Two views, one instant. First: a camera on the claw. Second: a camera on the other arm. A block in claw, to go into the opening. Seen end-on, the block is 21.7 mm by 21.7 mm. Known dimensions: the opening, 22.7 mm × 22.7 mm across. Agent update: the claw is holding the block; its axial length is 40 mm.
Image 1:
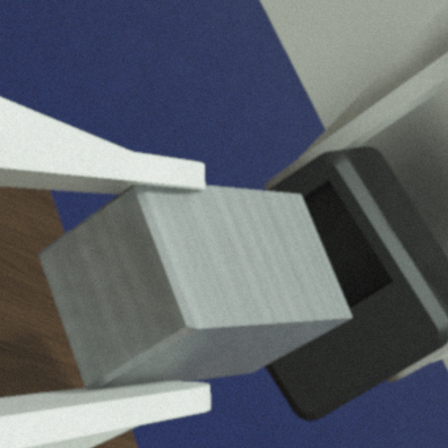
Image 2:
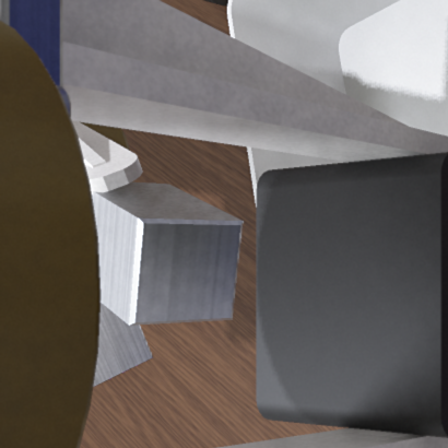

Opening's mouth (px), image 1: [312, 262]
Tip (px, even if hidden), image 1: [278, 285]
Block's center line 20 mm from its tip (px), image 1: [201, 287]
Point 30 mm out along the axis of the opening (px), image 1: [271, 284]
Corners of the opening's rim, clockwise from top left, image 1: [233, 243], [329, 179], [393, 281], [295, 341]
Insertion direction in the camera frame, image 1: [0.26, -0.17, 0.95]
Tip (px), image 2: [189, 272]
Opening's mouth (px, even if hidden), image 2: [314, 266]
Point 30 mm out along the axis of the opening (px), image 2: [205, 268]
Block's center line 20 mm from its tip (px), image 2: [150, 248]
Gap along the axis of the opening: 3.28 cm
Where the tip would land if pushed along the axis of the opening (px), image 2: [307, 270]
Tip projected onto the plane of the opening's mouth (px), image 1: [321, 260]
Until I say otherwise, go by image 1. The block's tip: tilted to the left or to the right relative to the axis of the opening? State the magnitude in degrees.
21° right
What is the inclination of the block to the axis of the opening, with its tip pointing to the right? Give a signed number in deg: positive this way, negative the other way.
21
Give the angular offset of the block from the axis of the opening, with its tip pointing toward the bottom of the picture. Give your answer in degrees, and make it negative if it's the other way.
6
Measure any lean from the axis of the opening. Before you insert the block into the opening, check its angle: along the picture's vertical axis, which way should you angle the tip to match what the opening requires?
Up
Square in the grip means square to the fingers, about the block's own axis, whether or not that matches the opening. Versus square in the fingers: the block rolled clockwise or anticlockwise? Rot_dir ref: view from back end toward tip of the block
Anticlockwise
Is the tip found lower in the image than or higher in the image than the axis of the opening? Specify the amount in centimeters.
0.03 cm higher
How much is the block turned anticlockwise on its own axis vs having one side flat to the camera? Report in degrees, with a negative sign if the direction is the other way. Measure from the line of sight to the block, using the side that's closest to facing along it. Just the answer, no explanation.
25
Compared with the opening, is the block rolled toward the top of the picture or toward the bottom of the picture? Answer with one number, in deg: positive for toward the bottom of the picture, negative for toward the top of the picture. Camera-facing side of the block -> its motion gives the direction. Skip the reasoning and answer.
4
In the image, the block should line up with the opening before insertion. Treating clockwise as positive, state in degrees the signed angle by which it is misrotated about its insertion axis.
+4°
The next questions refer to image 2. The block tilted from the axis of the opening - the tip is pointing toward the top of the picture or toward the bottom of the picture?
Down
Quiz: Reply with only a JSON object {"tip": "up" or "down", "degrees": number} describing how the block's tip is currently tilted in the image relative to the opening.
{"tip": "down", "degrees": 16}
